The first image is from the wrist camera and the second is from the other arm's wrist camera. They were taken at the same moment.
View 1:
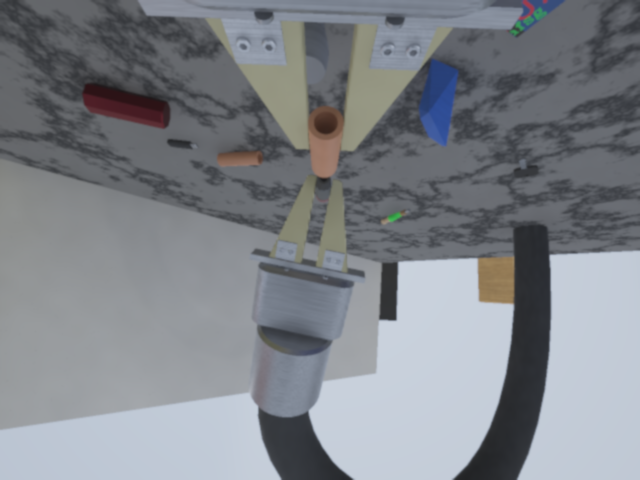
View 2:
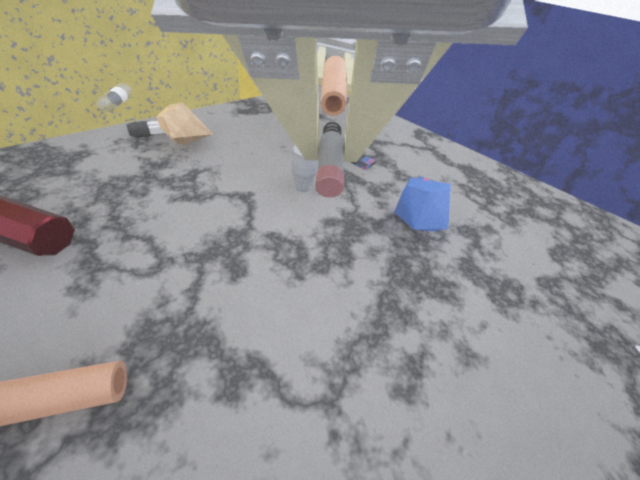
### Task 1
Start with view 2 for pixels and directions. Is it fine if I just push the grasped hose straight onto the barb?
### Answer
Yes. It's lined up and straight, so guide it straight on.
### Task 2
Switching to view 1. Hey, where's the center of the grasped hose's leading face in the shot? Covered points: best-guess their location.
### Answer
(324, 165)
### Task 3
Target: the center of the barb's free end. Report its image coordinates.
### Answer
(323, 178)
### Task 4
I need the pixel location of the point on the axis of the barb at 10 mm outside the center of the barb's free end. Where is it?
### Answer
(324, 174)
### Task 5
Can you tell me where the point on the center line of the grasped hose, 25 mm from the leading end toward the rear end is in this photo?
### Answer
(324, 149)
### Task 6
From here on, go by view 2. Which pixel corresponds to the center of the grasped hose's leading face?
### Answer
(333, 104)
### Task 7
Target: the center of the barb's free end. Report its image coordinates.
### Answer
(332, 127)
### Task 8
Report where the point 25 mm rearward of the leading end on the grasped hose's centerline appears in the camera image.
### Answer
(334, 85)
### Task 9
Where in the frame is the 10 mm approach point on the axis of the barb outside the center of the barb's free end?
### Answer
(332, 118)
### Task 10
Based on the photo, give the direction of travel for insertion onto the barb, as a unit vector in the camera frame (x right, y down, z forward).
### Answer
[-0.05, 0.79, -0.61]
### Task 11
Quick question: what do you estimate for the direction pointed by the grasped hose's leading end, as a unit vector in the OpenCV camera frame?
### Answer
[-0.05, 0.79, -0.61]
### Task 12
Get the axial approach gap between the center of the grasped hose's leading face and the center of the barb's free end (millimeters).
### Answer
27
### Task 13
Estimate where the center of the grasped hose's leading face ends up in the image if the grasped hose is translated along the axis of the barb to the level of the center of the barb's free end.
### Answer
(332, 127)
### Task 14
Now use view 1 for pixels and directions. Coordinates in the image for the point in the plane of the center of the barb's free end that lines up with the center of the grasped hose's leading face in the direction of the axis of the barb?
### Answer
(323, 178)
